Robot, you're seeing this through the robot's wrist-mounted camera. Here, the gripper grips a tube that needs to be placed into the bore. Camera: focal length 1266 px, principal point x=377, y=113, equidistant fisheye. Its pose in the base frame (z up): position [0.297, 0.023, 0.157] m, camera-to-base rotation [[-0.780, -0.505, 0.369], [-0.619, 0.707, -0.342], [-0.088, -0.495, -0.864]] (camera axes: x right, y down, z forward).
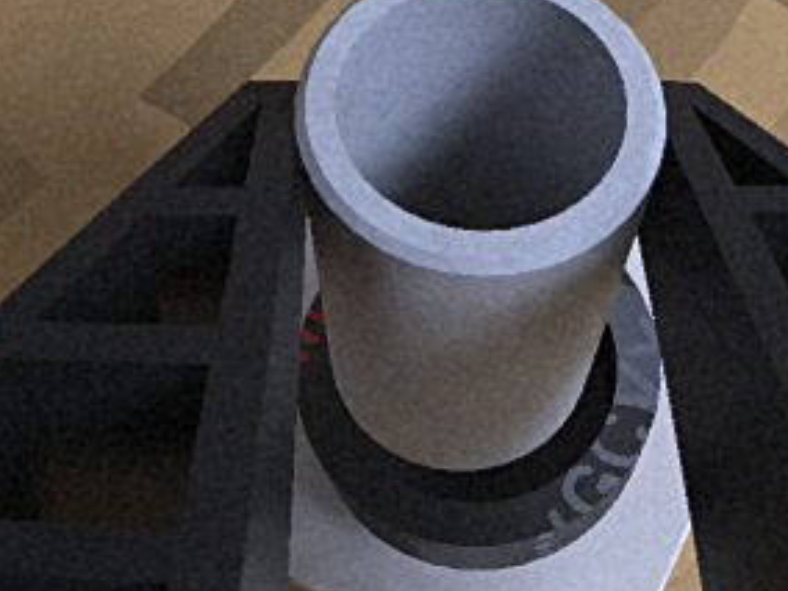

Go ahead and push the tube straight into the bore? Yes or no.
No. Tilt the tube's top 3.8° to the left and 2.5° toward the viewer, pivoting on its leading end. Move the tube 0.0017 m to the right. Then push it straight in.
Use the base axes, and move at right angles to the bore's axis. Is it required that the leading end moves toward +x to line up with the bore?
No
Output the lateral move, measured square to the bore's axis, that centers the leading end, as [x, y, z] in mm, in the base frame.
[-1.3, -1.1, 0.0]
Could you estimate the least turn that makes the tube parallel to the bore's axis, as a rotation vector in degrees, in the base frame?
[-4, 1, 0]
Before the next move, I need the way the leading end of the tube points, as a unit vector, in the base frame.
[0.02, 0.08, -1.00]
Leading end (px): x=460, y=346
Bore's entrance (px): x=477, y=365
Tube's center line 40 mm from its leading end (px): x=477, y=150
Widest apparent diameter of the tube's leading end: 257 px
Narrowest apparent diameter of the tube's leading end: 237 px
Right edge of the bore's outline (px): x=616, y=354
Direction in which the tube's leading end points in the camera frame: [0.02, 0.54, 0.84]
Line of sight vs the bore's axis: 18.3°
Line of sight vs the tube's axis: 22.0°
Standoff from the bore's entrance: 0.0066 m
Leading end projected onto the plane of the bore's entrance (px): x=461, y=366
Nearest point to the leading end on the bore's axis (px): x=476, y=346
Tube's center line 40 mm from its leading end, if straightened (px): x=444, y=172
